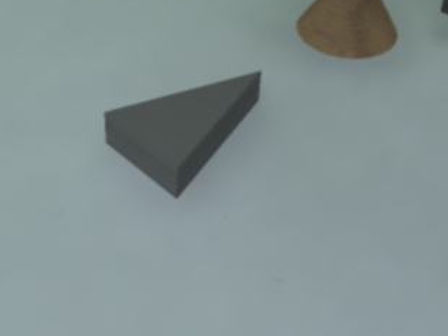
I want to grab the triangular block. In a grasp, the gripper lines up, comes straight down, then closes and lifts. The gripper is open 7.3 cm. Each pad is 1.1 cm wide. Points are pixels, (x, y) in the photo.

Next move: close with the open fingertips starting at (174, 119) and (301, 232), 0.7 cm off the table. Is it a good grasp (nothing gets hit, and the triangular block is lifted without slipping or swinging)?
No
